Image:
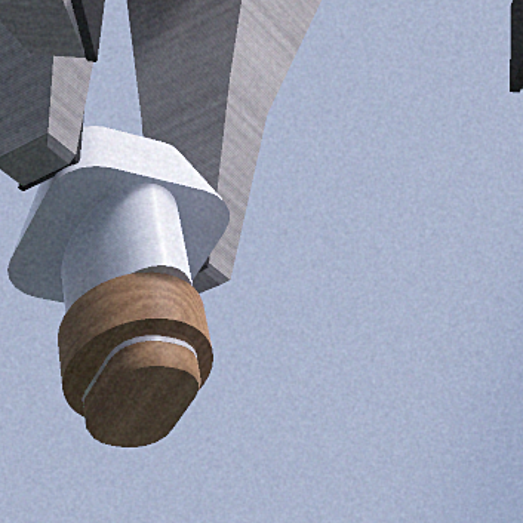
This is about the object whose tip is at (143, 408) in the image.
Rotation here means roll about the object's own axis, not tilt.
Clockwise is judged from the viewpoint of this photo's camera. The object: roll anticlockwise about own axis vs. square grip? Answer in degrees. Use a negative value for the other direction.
27.6
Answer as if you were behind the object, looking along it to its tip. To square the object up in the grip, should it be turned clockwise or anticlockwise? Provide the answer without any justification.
Anticlockwise
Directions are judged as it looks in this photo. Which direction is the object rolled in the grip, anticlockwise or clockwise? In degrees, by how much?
27.6° anticlockwise
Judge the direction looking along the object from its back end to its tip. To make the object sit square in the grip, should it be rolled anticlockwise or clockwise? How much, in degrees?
27.6° anticlockwise
